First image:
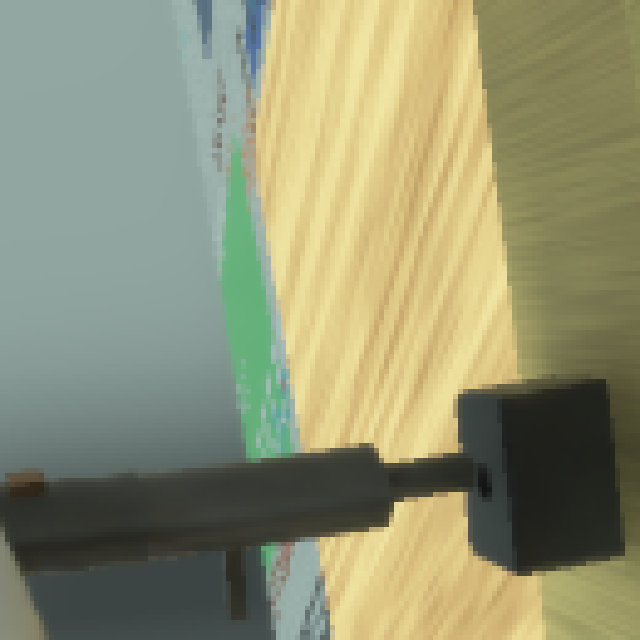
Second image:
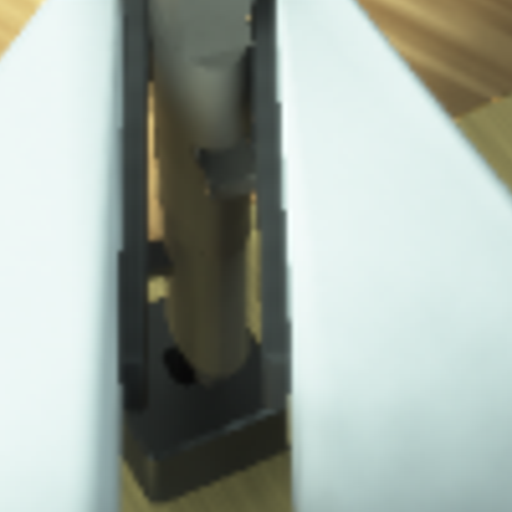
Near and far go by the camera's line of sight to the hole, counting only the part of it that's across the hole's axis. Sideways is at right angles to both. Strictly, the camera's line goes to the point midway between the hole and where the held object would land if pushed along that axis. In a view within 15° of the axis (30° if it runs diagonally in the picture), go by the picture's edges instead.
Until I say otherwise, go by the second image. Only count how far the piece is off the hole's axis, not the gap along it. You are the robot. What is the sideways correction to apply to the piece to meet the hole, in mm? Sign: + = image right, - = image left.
-1.9 mm

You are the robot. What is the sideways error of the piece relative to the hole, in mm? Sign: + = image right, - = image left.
+1.9 mm

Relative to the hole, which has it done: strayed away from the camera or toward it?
toward
